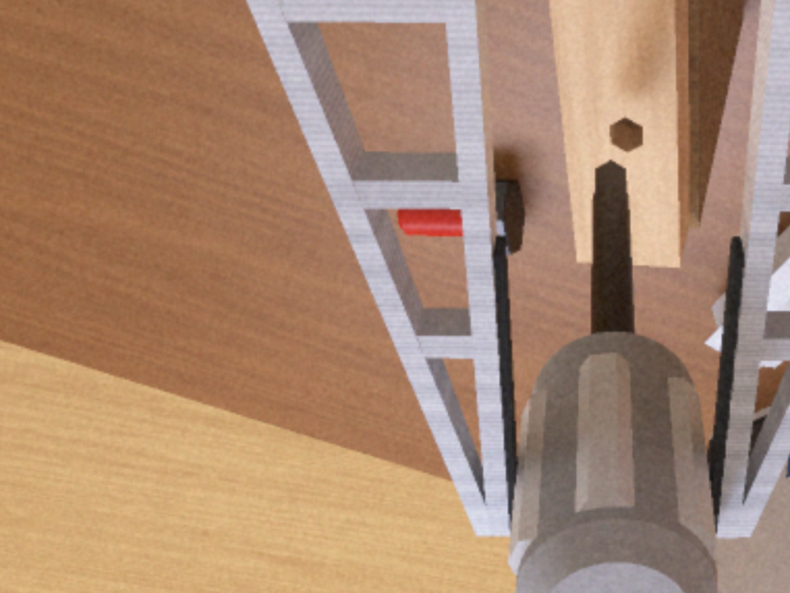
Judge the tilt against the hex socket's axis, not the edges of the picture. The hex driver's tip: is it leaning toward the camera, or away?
away
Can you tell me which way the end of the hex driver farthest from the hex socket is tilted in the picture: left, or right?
Right
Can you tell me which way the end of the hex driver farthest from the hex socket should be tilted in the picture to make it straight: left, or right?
Left
